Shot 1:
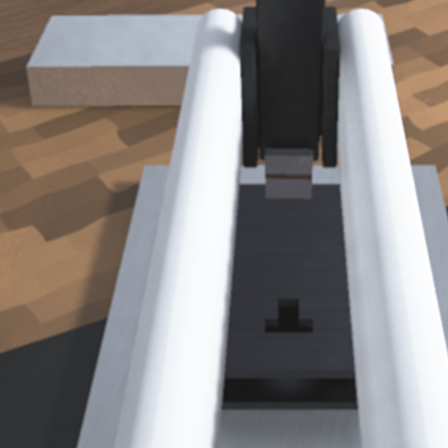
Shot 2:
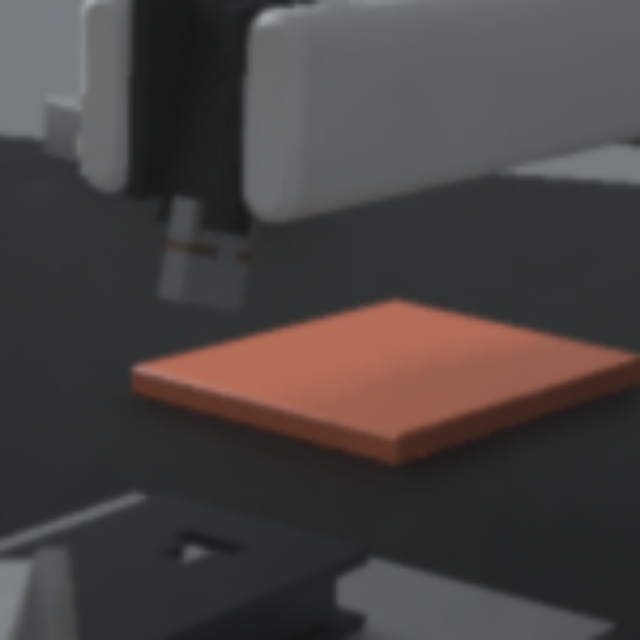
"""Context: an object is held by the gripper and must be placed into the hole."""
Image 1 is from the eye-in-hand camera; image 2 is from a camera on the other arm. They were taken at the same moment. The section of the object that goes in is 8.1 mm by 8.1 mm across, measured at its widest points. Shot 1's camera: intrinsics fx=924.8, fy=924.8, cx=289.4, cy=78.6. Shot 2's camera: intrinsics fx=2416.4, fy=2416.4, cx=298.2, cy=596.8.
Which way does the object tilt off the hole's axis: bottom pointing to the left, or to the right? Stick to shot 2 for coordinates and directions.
Left

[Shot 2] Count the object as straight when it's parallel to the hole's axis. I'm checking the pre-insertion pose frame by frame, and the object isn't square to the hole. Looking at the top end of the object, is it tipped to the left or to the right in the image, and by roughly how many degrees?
To the right, about 7.6°

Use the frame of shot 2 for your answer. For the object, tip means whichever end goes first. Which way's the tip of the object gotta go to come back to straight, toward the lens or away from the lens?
Away

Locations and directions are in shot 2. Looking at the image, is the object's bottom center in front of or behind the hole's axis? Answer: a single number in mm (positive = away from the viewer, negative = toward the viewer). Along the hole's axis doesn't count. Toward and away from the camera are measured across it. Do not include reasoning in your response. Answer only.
-2

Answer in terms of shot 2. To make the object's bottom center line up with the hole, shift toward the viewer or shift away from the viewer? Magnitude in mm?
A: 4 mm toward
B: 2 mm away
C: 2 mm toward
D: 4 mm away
B
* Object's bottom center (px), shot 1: (288,181)
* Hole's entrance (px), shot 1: (288,315)
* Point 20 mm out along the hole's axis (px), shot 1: (288,233)
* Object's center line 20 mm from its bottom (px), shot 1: (289,101)
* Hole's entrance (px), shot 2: (195,547)
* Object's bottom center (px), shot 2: (190,302)
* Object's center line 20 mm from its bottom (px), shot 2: (220,123)
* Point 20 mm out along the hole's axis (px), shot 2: (201,382)
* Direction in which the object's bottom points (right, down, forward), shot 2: [-0.17, 0.97, 0.15]
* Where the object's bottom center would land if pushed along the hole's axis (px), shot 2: (182,552)
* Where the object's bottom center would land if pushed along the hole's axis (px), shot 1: (289,306)

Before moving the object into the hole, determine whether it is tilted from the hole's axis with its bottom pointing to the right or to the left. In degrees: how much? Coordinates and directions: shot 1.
0.4° left
